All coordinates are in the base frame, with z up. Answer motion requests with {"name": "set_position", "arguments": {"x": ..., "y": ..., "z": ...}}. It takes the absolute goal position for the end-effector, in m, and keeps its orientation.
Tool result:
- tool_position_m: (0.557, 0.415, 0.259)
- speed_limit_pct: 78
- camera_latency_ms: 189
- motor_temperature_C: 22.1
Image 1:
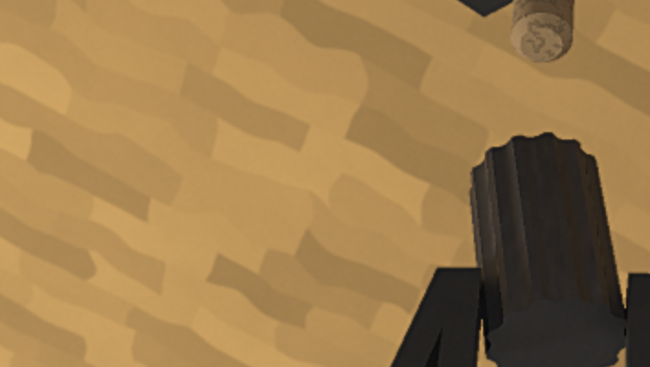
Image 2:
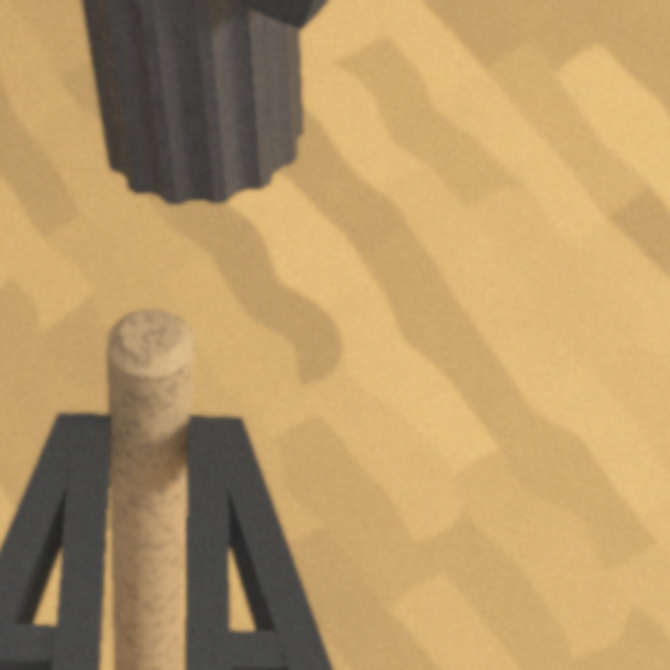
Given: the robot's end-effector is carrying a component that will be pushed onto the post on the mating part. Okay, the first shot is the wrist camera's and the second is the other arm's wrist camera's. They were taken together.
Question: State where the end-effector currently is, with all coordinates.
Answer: (0.557, 0.415, 0.259)
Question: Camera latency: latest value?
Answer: 189 ms
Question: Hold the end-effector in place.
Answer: {"name": "set_position", "arguments": {"x": 0.557, "y": 0.415, "z": 0.259}}
